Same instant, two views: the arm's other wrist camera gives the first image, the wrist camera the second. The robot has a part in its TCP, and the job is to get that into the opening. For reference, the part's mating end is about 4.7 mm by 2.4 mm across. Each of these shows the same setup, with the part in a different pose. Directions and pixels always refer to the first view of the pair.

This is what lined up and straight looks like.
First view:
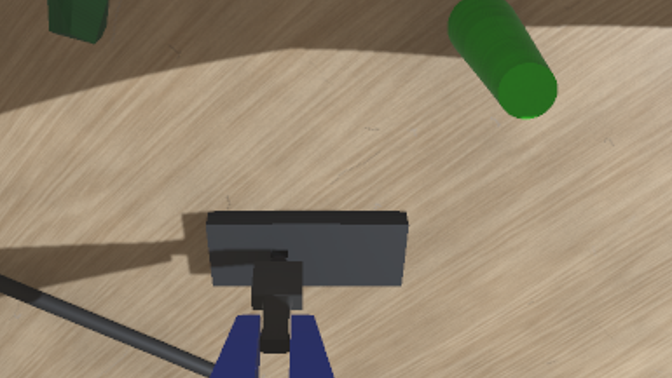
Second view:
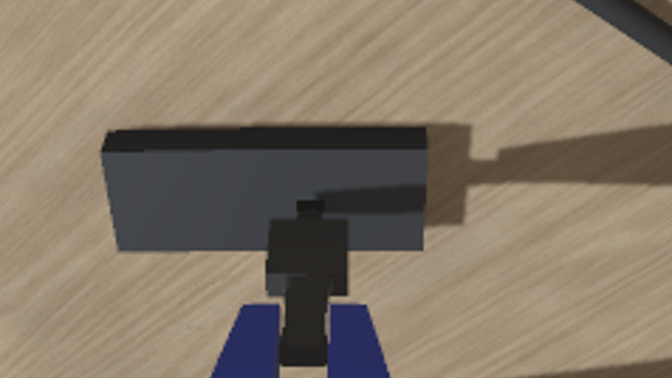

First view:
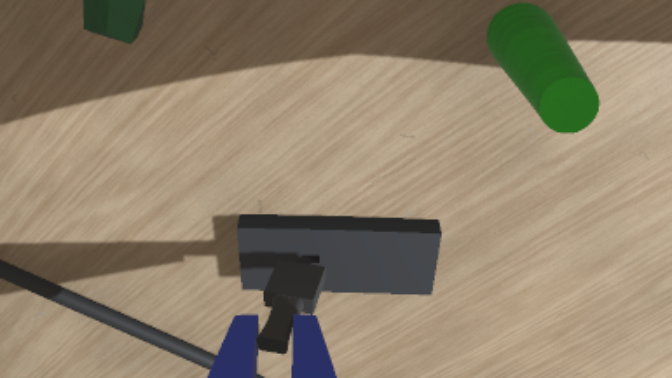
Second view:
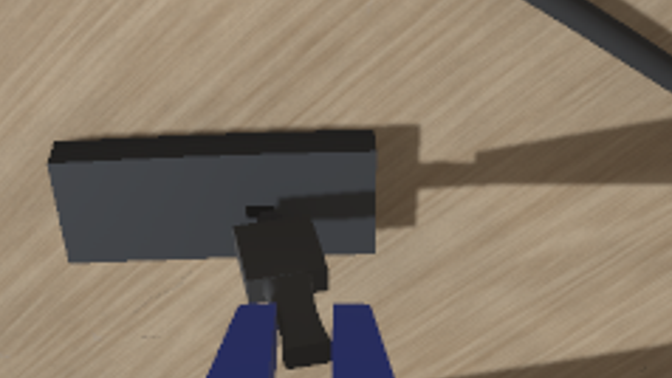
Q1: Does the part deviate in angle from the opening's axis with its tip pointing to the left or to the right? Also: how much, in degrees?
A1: Right, 11°
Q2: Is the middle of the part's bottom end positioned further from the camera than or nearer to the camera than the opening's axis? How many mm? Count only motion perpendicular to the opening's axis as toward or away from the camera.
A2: Nearer, 0.1 mm
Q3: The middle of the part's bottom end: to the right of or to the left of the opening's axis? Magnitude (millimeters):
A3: Left, 1.3 mm
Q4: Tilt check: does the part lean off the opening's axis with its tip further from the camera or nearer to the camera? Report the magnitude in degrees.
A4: 0°

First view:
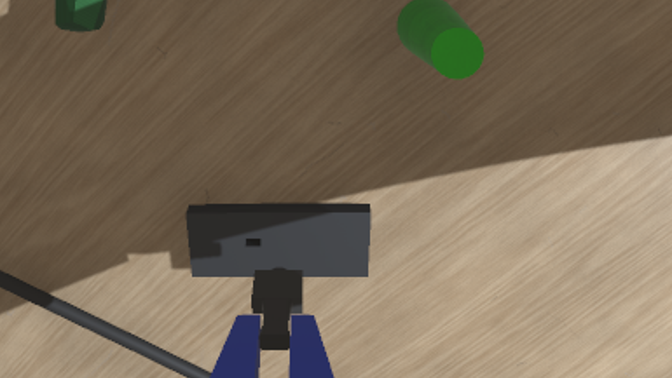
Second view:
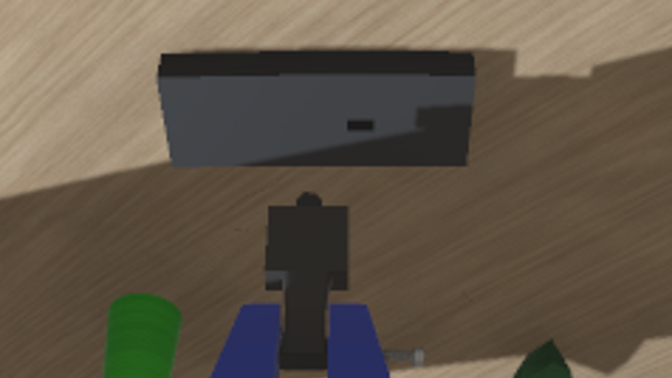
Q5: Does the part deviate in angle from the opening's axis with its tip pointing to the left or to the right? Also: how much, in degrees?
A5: 0°
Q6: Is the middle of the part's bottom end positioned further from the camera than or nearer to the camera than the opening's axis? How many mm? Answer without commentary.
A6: Nearer, 1.6 mm
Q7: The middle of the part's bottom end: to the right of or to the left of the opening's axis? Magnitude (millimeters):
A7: Right, 9.3 mm
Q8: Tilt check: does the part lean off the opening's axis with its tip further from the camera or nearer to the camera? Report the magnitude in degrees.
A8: Nearer, 1°

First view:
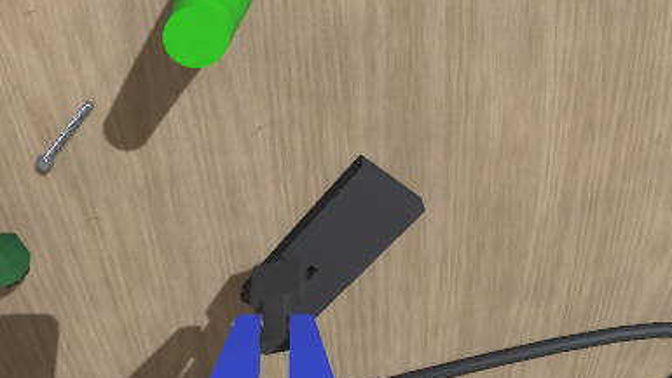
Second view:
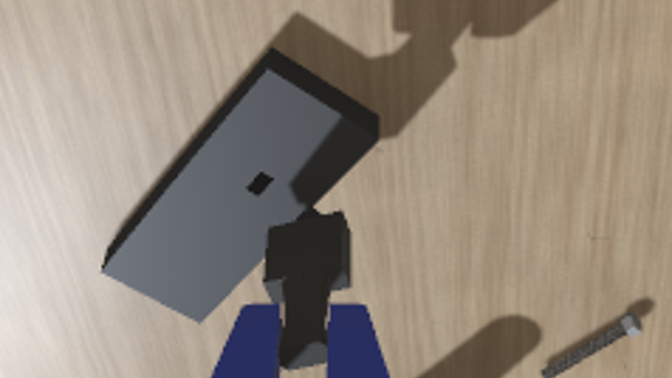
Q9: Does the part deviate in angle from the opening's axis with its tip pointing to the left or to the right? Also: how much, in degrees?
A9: Right, 1°
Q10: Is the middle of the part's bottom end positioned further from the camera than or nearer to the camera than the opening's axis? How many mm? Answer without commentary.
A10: Nearer, 6.4 mm
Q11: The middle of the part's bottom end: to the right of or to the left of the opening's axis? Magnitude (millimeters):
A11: Left, 9.1 mm
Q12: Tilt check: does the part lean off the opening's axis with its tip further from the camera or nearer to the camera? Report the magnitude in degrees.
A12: Nearer, 2°
